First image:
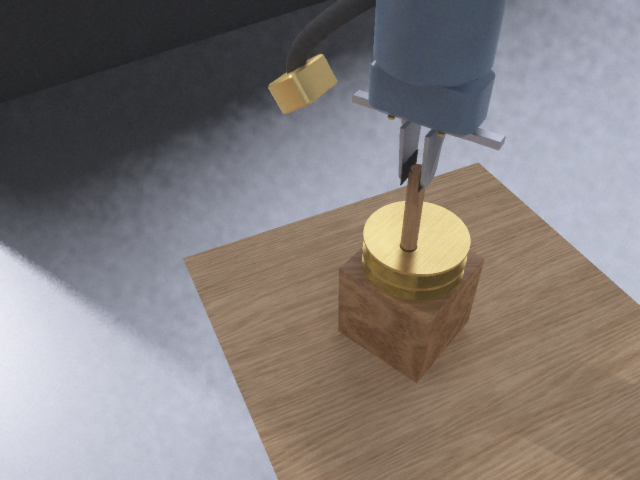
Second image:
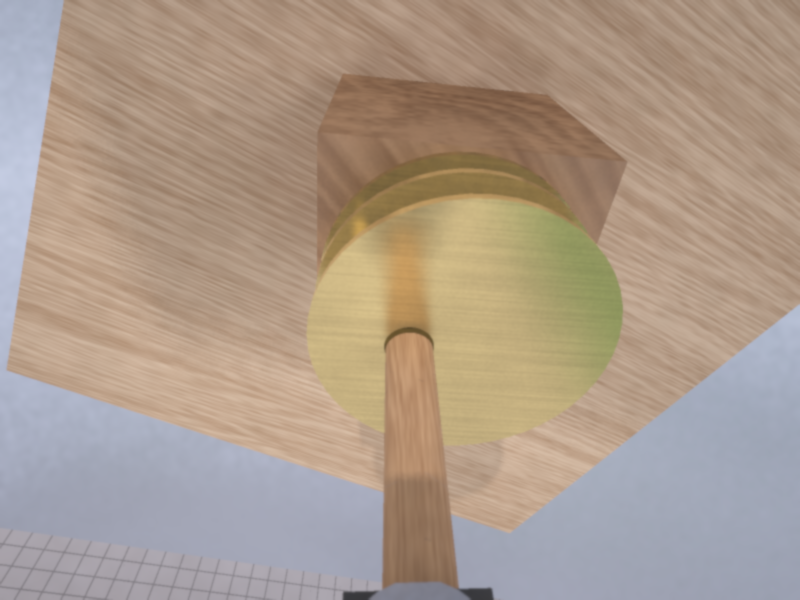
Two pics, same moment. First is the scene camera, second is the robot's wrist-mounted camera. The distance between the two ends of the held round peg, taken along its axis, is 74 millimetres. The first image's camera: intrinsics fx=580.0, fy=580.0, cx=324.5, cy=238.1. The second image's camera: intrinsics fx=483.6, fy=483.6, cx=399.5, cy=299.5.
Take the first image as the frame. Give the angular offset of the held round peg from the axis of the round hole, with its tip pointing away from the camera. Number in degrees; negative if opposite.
0
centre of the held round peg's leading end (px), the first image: [408, 245]
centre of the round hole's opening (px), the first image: [408, 246]
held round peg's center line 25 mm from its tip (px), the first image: [411, 221]
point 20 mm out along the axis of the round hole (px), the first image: [410, 227]
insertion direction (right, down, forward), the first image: [0.01, 0.72, 0.69]
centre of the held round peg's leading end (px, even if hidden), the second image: [409, 348]
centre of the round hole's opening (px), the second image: [409, 347]
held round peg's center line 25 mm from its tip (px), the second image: [412, 421]
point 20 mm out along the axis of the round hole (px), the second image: [411, 402]
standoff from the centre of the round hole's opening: 0.7 mm
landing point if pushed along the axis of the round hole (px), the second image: [409, 347]
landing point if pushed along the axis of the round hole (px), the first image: [408, 246]
